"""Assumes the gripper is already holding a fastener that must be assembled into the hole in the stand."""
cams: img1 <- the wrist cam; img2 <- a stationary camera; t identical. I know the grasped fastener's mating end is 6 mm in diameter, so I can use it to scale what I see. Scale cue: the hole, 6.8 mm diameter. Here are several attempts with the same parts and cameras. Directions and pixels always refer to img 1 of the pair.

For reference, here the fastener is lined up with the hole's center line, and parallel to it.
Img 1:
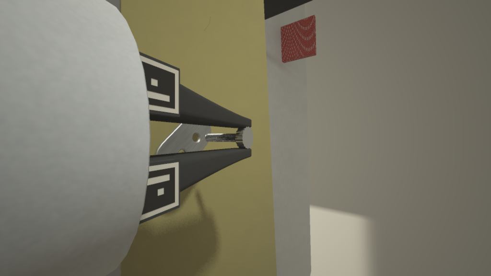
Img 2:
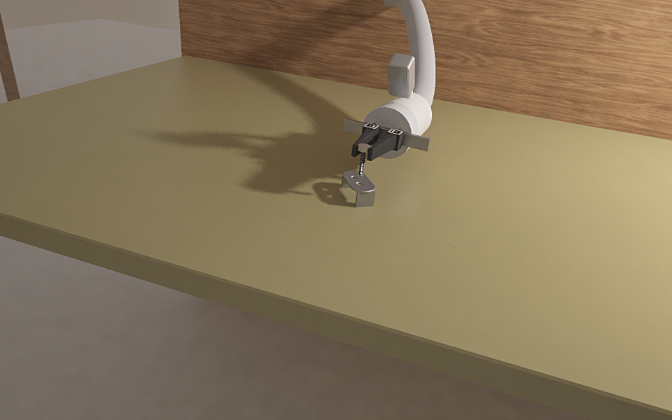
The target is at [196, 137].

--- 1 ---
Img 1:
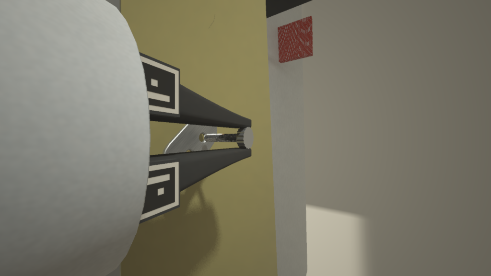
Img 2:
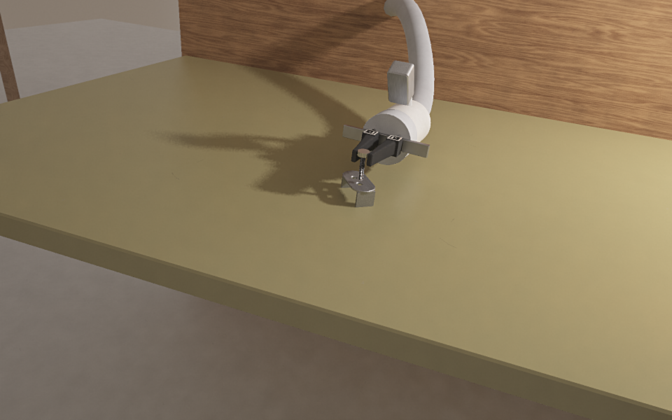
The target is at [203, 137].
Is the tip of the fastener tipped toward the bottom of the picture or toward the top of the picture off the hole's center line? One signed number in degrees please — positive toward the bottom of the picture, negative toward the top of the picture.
0

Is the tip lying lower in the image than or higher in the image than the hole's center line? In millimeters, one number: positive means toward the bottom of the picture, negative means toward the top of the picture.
0

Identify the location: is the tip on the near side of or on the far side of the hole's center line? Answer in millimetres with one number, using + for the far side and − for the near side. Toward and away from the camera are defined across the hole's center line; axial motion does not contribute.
-2

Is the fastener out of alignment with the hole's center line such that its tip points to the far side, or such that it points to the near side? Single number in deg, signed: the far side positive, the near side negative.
-1

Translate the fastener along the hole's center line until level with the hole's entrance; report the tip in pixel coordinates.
[201, 137]

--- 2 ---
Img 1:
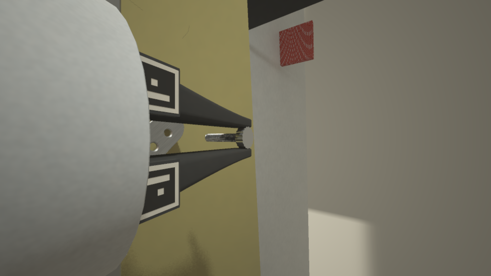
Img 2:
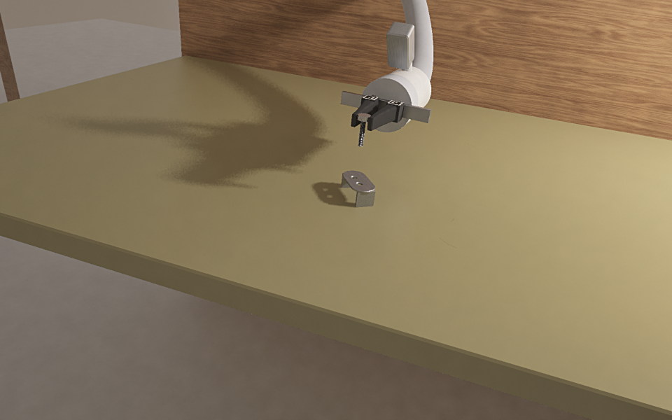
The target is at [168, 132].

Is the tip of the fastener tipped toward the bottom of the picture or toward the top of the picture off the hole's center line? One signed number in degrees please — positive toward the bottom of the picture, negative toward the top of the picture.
0

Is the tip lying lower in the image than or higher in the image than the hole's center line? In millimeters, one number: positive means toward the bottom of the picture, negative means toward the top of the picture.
4

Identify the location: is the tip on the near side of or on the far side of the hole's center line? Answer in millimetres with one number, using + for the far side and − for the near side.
1

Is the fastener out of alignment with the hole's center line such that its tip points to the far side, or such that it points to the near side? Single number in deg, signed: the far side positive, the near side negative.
0

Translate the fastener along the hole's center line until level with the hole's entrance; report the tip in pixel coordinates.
[169, 137]

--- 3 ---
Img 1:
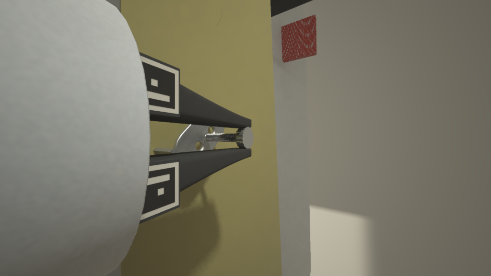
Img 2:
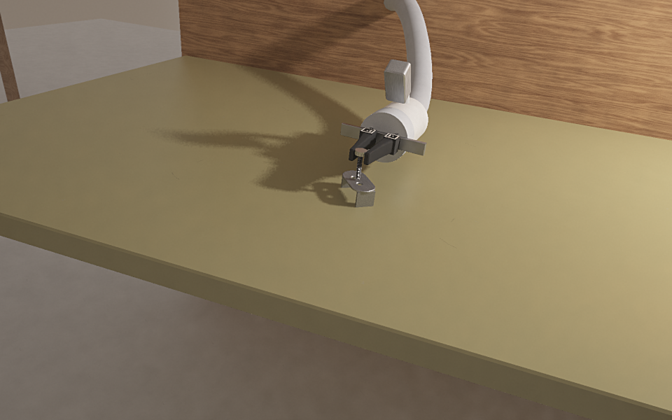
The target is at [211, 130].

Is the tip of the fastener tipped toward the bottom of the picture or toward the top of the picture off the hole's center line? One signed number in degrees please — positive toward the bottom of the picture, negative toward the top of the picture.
0

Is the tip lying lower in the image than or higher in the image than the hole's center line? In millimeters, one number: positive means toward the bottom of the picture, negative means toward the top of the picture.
5

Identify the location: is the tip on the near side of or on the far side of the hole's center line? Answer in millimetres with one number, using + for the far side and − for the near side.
-8

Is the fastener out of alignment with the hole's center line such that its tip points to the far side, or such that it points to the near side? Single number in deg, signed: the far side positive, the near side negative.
0

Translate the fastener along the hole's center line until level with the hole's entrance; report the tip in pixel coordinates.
[204, 137]
